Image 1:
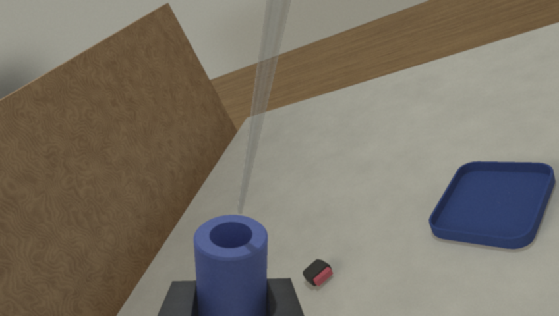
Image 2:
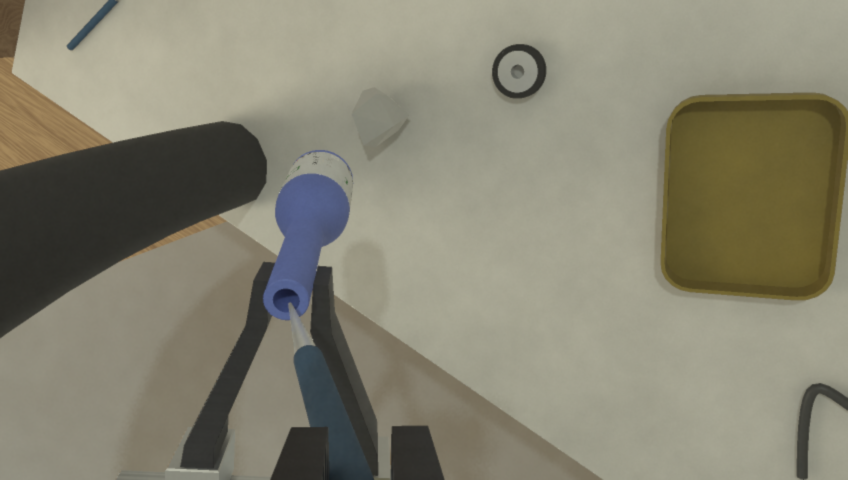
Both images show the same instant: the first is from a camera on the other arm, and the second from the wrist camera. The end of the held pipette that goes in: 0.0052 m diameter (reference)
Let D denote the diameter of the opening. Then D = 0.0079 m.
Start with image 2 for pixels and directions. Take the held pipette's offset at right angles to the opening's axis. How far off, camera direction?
1 mm too close to the camera.
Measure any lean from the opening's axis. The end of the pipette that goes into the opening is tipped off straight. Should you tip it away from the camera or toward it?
toward
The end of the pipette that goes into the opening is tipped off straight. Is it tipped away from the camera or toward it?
away
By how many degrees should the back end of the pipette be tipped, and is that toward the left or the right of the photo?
7°, toward the left.
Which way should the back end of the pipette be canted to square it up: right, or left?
It should be canted left.
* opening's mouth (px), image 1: [230, 234]
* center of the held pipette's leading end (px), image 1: [239, 212]
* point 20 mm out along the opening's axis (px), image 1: [228, 134]
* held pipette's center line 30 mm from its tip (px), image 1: [270, 44]
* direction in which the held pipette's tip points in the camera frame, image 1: [-0.19, 0.96, 0.19]
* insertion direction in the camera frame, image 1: [-0.03, 0.89, 0.45]
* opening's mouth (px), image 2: [286, 300]
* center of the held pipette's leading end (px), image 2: [290, 304]
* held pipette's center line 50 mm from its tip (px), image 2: [306, 353]
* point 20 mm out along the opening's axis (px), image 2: [276, 334]
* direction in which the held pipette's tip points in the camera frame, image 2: [-0.26, -0.12, 0.96]
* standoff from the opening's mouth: 4 mm
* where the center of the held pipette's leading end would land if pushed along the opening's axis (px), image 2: [291, 298]
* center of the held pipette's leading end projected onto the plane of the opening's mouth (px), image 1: [239, 231]
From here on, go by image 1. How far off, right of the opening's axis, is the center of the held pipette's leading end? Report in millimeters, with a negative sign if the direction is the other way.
+2
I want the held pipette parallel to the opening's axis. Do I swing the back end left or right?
left
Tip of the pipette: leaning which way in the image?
Left
